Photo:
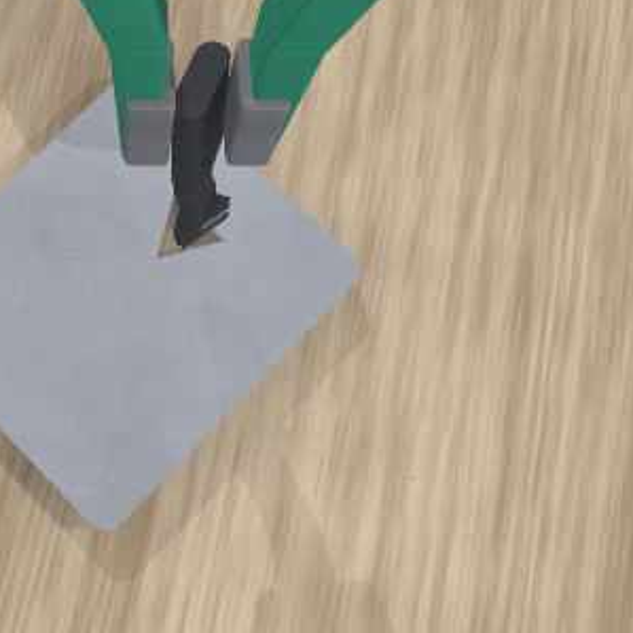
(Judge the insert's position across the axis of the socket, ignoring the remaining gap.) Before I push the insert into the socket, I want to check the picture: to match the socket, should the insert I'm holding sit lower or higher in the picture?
higher
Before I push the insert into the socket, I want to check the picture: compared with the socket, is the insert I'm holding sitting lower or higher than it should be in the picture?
lower
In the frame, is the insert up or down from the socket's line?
It's down from the line in the frame.
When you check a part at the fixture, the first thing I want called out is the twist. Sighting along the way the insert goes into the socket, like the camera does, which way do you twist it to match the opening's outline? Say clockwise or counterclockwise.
clockwise
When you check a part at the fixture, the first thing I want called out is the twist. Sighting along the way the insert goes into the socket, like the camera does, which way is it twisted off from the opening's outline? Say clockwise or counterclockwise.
counterclockwise
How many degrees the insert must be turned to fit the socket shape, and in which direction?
23° clockwise
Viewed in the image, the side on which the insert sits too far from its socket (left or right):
Right
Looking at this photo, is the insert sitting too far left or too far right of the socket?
It's sitting too far right.
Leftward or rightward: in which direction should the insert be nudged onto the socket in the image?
Leftward
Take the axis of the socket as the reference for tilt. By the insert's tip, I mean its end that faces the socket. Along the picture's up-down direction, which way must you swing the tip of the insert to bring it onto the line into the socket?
Upward
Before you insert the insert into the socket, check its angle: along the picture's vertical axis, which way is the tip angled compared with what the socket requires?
Down
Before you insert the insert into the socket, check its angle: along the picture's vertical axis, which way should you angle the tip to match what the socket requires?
Up
